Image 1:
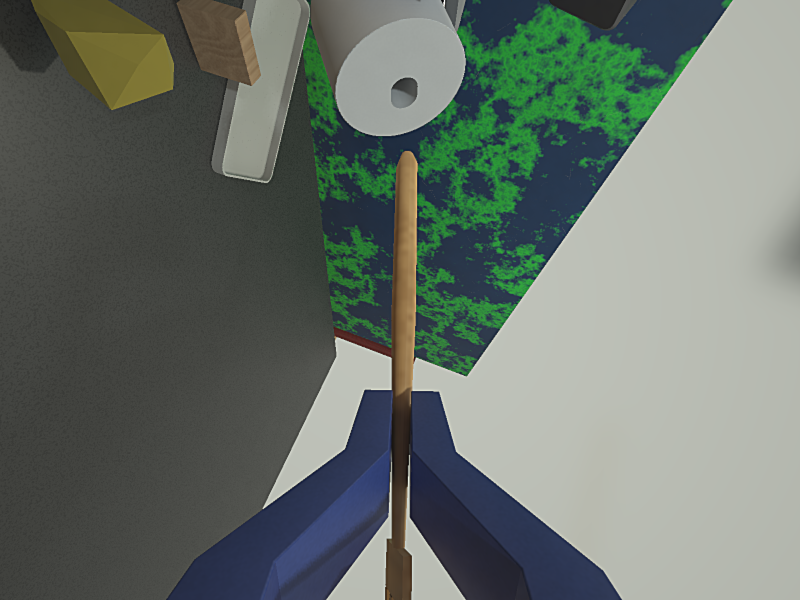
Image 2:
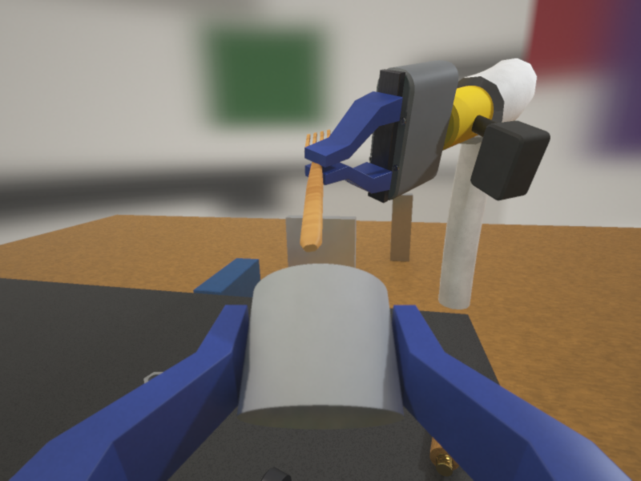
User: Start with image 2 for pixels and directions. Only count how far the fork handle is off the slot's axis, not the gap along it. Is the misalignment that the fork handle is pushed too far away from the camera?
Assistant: Yes
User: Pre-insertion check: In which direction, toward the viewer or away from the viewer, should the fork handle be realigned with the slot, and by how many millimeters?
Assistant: Toward the viewer, 6.9 mm
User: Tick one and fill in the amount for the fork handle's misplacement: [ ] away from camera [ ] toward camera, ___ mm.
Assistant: Away from camera, 6.9 mm
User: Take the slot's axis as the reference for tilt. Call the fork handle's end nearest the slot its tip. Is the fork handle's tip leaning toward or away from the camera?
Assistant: It's leaning toward the camera.
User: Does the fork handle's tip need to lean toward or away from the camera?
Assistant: It needs to lean away from the camera.
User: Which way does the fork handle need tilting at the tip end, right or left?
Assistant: Right
